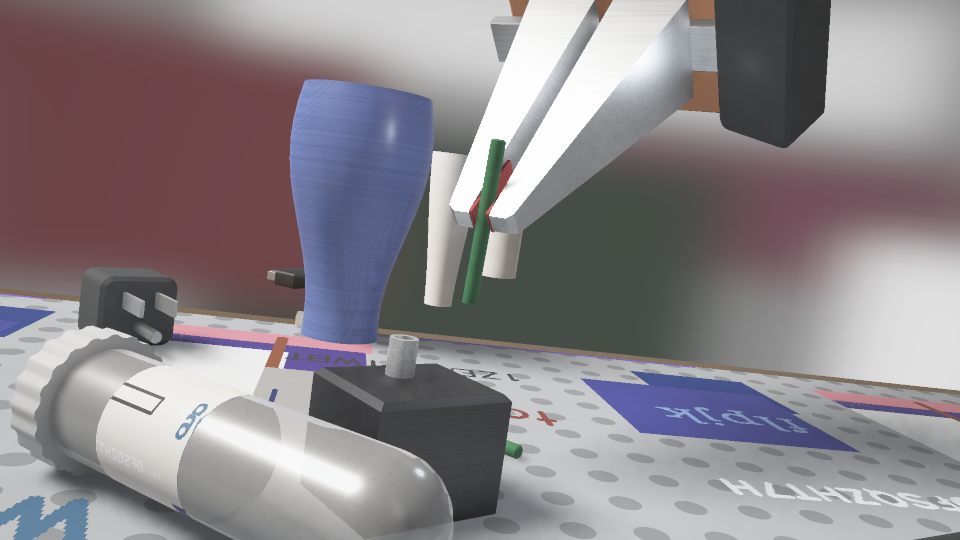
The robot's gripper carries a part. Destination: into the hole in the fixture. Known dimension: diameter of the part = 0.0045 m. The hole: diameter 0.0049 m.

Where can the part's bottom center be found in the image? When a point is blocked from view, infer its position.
[469, 304]
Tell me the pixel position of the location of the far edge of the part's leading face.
[469, 303]
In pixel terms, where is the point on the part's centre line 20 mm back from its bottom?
[481, 237]
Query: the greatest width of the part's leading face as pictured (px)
12
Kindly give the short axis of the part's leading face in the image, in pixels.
2
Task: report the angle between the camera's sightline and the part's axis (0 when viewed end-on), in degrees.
81
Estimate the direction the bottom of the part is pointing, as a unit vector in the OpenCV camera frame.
[-0.18, 0.98, 0.12]
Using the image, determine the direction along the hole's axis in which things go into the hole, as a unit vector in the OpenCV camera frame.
[-0.14, 0.98, 0.10]
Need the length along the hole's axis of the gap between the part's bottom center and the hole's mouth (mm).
6.6
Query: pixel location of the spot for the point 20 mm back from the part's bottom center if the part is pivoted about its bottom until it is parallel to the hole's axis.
[478, 237]
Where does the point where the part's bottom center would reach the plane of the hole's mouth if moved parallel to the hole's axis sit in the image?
[466, 326]
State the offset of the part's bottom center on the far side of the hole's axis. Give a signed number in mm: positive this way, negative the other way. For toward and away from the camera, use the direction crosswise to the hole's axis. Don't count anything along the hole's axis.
27.8
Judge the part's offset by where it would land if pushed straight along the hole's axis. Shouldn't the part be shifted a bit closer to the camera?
Yes
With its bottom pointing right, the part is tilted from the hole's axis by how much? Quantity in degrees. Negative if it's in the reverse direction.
-2
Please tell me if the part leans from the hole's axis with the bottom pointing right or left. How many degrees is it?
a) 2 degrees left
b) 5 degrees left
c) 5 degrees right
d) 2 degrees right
a
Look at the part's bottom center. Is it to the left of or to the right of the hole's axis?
right
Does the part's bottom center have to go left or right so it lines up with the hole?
left
